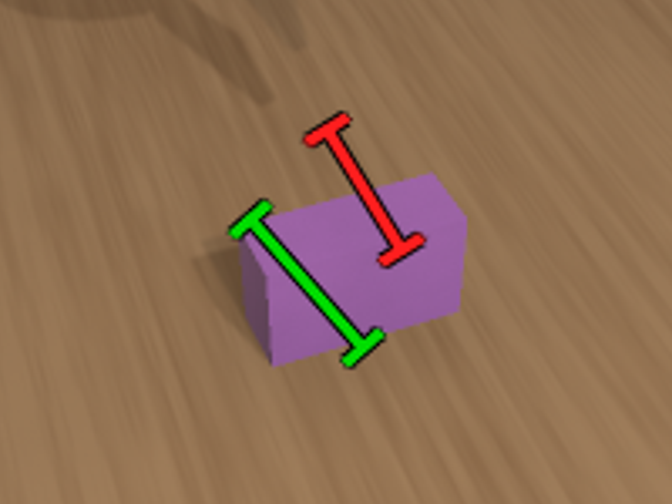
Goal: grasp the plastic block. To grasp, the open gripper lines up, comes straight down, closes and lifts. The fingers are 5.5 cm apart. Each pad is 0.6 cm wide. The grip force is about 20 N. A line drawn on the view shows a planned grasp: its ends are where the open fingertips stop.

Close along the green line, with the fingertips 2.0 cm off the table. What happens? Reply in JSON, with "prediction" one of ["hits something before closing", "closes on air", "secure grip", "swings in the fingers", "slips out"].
{"prediction": "secure grip"}
